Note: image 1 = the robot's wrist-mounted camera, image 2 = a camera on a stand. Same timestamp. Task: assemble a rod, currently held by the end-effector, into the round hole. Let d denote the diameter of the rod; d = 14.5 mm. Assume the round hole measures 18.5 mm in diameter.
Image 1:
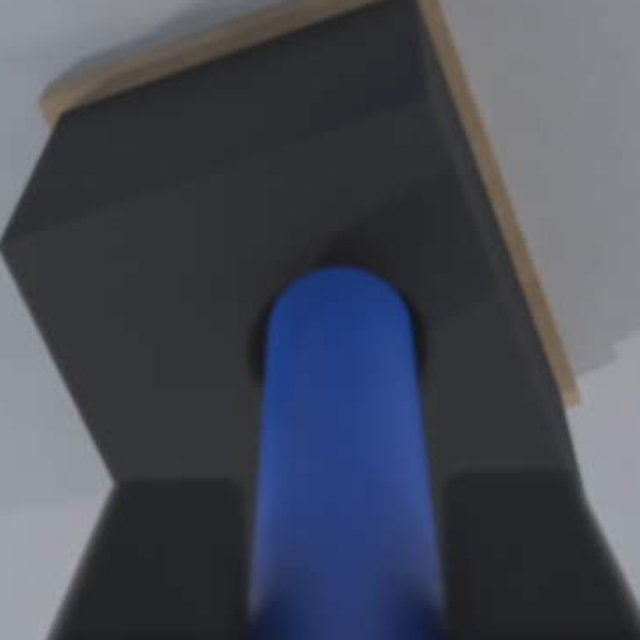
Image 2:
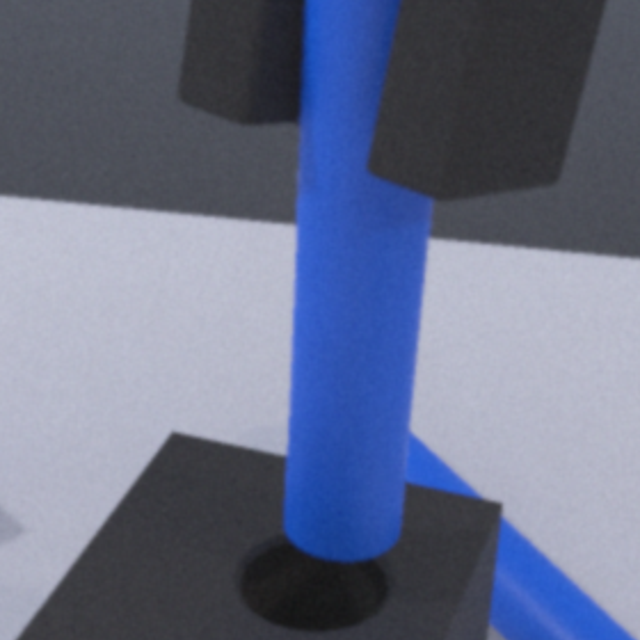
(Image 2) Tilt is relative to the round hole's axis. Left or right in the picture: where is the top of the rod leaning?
Right
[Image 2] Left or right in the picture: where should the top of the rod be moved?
Left
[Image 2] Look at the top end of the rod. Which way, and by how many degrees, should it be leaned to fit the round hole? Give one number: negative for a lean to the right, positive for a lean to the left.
+1.6°
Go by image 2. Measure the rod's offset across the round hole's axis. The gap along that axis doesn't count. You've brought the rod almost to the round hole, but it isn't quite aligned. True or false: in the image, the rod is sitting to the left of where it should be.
False
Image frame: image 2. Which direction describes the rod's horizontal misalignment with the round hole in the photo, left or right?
Right
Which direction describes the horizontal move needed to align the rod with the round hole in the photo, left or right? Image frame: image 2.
Left
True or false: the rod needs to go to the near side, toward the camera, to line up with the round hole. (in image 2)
True
